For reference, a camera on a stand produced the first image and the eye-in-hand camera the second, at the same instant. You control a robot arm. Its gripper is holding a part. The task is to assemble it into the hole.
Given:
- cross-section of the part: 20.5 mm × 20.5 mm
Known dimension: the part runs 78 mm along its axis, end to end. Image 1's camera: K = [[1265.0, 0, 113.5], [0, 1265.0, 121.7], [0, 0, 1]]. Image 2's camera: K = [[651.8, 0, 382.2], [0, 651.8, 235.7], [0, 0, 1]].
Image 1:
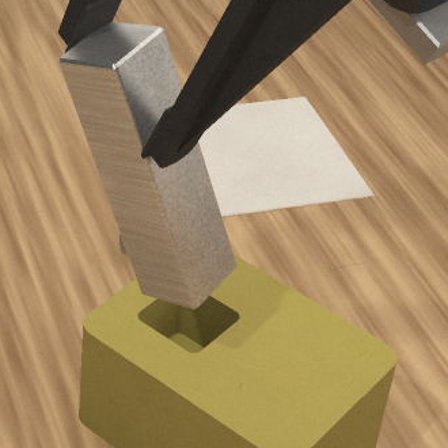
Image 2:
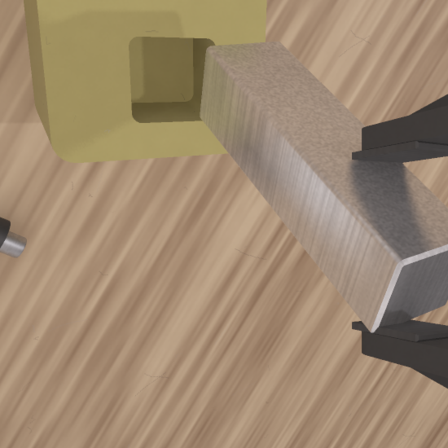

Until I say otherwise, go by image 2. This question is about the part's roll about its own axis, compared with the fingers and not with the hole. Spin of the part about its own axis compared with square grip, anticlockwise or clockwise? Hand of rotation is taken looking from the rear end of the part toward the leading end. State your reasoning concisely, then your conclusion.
Across its leading end, its midline runs from [204, 82] to [271, 75]
Square in the fingers, that would run from [207, 71] to [268, 85]
So it's rolled about 18° anticlockwise
So: anticlockwise
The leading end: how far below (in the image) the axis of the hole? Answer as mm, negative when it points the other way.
-4.5
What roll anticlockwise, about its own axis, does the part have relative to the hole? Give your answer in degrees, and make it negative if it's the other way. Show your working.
Across its leading end, its midline runs from [204, 82] to [271, 75]
Matched to the hole, that would run from [204, 81] to [271, 76]
So it's rolled about 2° anticlockwise
So: 2
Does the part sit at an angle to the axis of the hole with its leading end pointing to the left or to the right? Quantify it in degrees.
left, 7°
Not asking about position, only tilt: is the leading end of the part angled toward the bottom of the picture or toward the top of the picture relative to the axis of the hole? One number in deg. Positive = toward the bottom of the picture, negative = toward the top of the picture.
-19
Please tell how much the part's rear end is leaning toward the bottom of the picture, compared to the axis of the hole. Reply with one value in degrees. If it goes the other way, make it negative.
19
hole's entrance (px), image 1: [188, 316]
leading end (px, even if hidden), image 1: [189, 281]
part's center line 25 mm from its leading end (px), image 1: [165, 209]
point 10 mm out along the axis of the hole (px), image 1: [191, 291]
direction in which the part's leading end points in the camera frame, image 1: [0.29, 0.84, 0.47]
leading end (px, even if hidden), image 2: [239, 79]
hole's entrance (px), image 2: [174, 80]
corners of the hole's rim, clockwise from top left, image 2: [128, 36], [215, 38], [215, 120], [132, 123]
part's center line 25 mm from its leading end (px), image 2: [289, 134]
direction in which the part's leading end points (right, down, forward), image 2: [-0.58, -0.64, 0.50]
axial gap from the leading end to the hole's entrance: 24.0 mm
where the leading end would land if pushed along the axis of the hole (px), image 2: [209, 59]
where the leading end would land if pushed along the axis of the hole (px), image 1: [182, 342]
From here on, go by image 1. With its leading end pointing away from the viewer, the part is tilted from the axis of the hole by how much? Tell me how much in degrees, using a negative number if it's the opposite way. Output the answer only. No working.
-3
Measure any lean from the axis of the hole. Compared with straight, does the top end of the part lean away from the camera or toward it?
away
